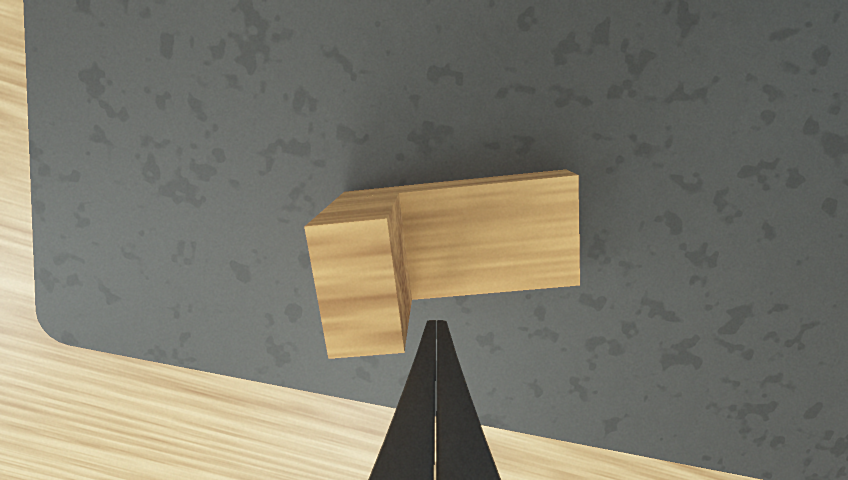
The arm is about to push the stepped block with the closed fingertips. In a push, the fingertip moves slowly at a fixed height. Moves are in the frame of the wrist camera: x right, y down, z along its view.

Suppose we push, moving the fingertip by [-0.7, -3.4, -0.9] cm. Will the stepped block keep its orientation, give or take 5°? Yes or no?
Yes
